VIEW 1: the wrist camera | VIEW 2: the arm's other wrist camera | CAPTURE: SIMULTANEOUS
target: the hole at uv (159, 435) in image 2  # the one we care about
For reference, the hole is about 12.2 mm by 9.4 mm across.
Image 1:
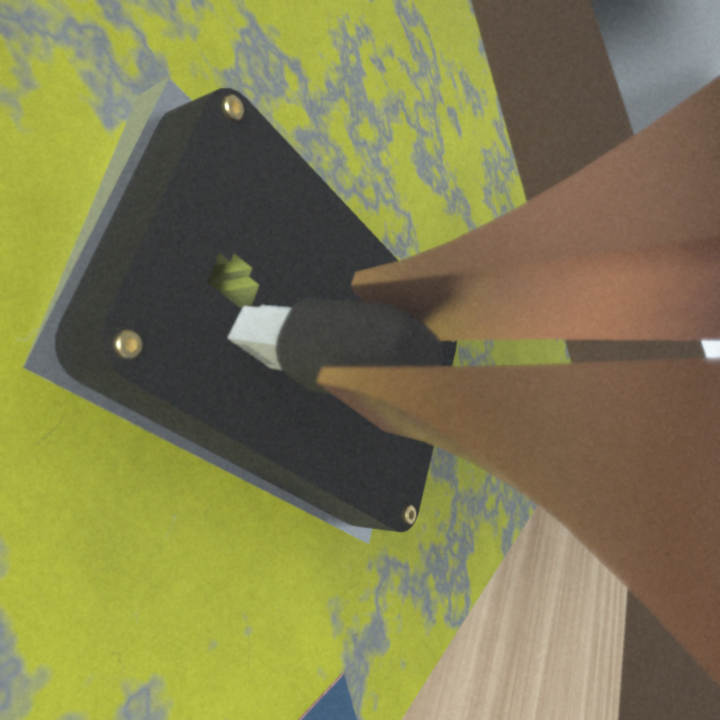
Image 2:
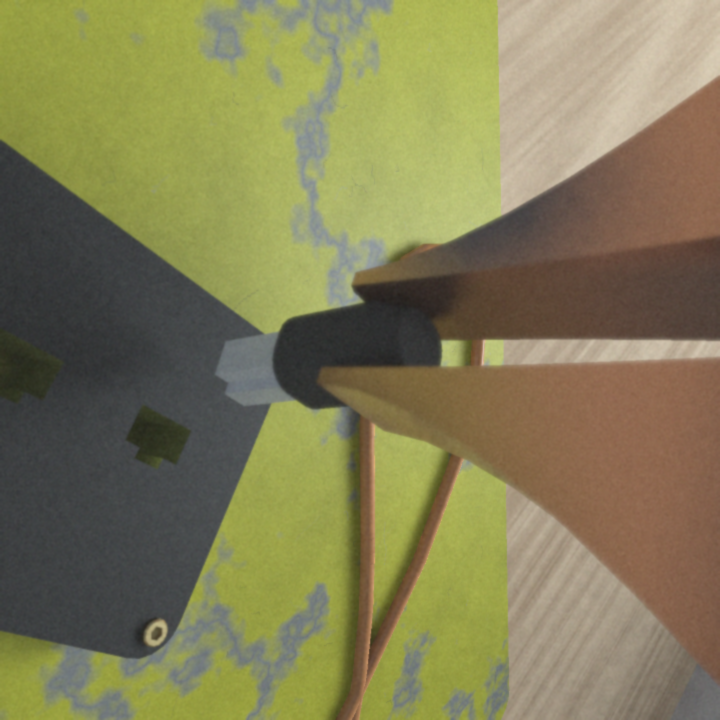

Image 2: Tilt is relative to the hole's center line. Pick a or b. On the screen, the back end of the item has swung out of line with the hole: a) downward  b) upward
b

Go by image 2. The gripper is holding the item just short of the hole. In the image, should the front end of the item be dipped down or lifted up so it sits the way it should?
up

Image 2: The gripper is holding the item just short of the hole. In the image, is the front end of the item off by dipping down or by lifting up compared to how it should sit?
down

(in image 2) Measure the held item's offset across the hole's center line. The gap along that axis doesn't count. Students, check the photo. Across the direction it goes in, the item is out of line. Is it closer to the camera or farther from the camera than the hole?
Farther

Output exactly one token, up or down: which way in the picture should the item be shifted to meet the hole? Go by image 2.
down

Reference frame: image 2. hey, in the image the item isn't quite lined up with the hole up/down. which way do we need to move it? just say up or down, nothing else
down

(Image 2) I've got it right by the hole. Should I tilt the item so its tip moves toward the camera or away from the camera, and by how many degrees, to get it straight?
Tip away from the camera, 4°
